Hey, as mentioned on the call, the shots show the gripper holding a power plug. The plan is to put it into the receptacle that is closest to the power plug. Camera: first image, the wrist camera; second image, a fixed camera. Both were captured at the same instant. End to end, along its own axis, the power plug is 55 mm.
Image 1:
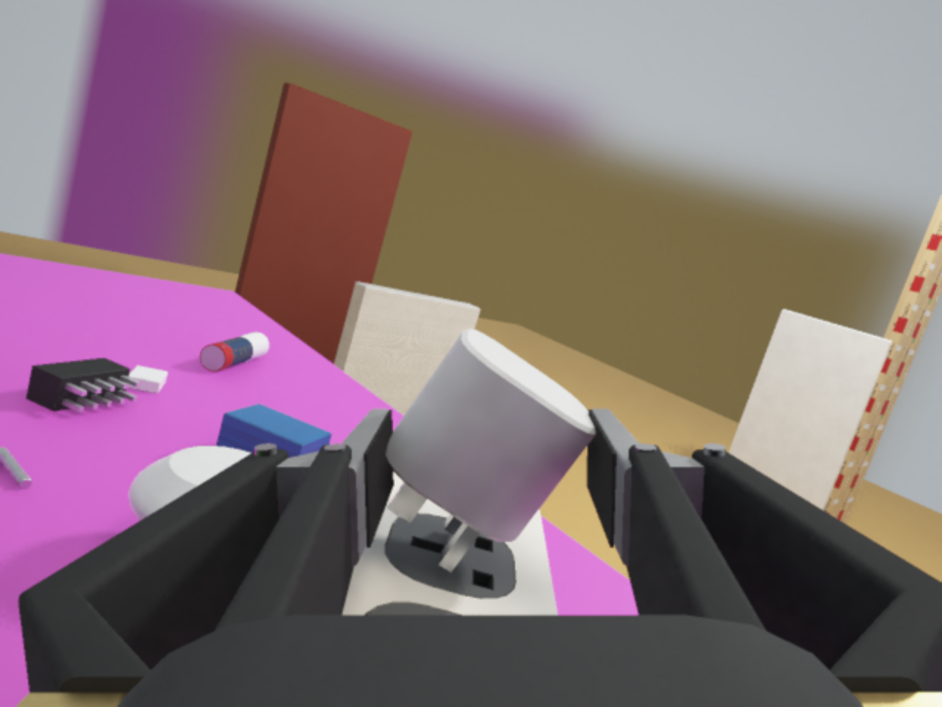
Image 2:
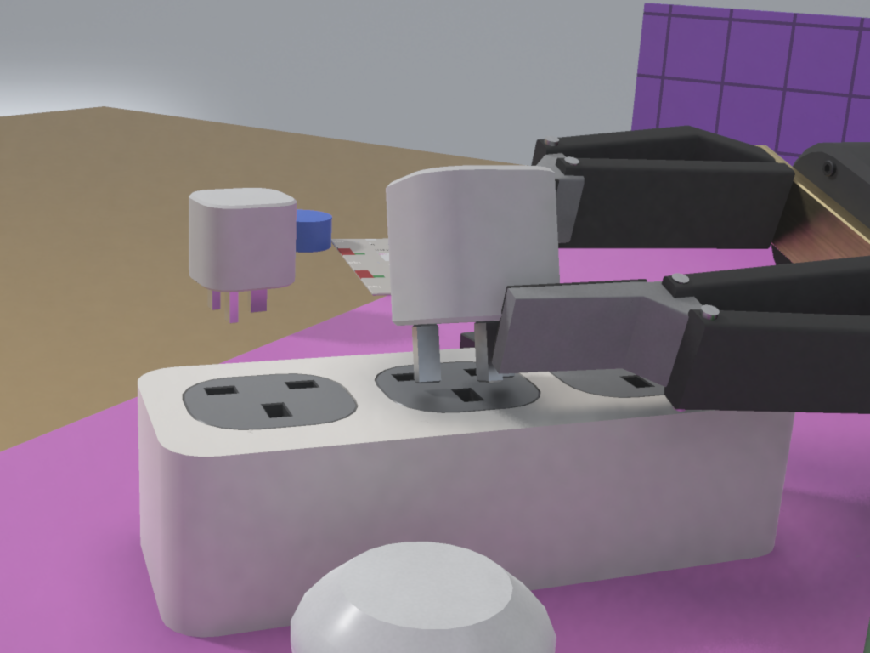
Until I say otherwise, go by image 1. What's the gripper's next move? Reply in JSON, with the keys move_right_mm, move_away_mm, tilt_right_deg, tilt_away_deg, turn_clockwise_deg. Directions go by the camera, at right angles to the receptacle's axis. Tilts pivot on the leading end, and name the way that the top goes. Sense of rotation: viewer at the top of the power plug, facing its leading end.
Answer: {"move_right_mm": 11.0, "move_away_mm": 2.0, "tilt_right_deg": -18, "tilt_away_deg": -1, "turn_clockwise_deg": 0}
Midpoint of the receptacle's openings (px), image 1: (452, 551)
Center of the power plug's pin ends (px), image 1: (420, 528)
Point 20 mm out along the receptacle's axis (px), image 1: (471, 489)
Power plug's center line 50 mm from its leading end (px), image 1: (520, 390)
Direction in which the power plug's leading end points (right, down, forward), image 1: [-0.57, 0.81, 0.15]
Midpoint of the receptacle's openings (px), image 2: (457, 385)
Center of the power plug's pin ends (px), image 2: (478, 381)
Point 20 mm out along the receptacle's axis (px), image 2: (461, 316)
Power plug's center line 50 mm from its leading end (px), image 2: (469, 195)
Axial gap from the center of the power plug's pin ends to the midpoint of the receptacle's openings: 5 mm
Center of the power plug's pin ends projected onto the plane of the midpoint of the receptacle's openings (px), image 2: (477, 399)
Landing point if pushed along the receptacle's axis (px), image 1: (415, 543)
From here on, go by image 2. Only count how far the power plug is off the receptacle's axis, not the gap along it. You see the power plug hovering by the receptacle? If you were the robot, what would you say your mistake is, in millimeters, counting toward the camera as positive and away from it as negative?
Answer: +10 mm
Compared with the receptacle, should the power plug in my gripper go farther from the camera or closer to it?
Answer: It should go farther from the camera.
